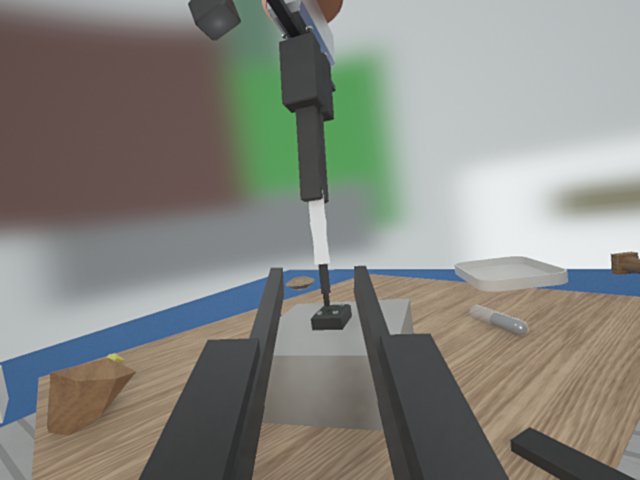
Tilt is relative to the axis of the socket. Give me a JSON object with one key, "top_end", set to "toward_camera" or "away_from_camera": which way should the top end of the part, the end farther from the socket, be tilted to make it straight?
{"top_end": "toward_camera"}
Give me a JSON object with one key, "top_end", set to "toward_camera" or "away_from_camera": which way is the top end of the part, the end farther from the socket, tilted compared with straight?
{"top_end": "away_from_camera"}
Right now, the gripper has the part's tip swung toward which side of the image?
Left
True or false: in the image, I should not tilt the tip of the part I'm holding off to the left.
True
